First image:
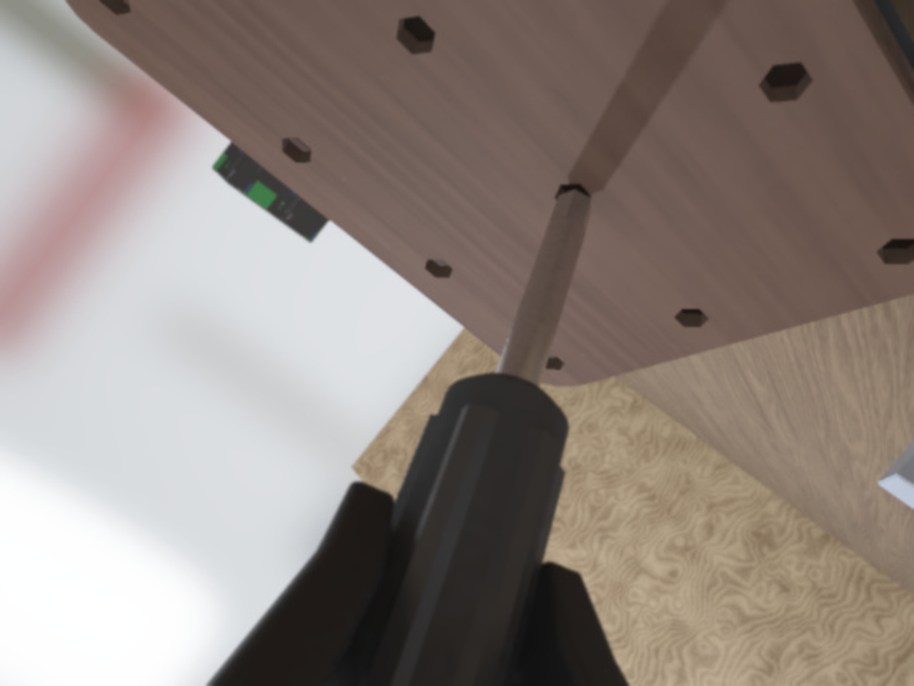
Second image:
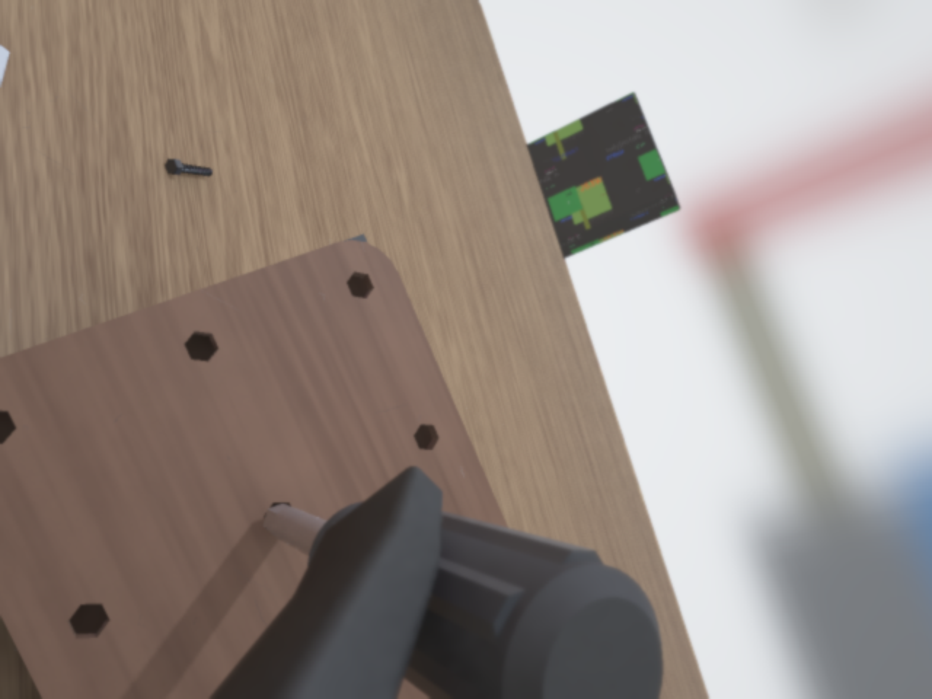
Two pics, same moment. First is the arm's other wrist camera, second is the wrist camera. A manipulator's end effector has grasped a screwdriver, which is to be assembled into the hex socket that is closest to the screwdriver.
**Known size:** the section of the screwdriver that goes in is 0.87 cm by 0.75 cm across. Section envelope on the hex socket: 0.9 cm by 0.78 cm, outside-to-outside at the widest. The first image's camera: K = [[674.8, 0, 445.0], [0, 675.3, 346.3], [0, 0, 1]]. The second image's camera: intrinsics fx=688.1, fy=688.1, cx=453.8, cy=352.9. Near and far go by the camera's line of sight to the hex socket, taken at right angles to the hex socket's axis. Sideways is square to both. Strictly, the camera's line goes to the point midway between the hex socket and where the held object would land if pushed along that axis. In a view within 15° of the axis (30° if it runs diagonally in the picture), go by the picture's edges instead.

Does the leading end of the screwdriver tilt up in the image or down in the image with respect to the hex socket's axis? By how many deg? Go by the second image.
up, 3°

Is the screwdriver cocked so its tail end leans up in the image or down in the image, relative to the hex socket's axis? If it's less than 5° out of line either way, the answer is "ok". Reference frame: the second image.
ok

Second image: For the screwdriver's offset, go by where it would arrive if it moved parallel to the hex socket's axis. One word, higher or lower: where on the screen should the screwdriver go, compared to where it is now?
higher

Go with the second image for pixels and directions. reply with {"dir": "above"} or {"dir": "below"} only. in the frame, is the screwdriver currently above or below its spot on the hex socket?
{"dir": "below"}
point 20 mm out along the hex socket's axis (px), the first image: (556, 258)
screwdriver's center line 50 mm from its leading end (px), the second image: (346, 552)

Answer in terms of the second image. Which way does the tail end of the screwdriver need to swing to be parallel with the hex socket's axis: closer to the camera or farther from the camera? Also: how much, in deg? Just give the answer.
closer, 2°

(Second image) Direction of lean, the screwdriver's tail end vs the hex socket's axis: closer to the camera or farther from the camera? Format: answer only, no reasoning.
farther
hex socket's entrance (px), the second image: (279, 516)
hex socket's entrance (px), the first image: (572, 196)
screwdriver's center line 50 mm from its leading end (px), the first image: (520, 370)

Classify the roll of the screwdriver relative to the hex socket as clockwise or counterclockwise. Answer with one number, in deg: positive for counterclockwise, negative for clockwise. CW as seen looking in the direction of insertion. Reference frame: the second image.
21

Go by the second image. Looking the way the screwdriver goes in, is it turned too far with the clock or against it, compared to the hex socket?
Against it
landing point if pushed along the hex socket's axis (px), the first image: (577, 194)
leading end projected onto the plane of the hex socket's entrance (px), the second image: (275, 518)

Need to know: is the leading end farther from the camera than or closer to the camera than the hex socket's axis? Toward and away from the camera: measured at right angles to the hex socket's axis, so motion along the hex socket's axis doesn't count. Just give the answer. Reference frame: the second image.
closer

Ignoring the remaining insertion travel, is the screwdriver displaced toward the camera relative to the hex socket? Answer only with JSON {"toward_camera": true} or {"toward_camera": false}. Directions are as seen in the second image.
{"toward_camera": true}
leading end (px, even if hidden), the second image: (278, 519)
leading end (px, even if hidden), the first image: (575, 203)
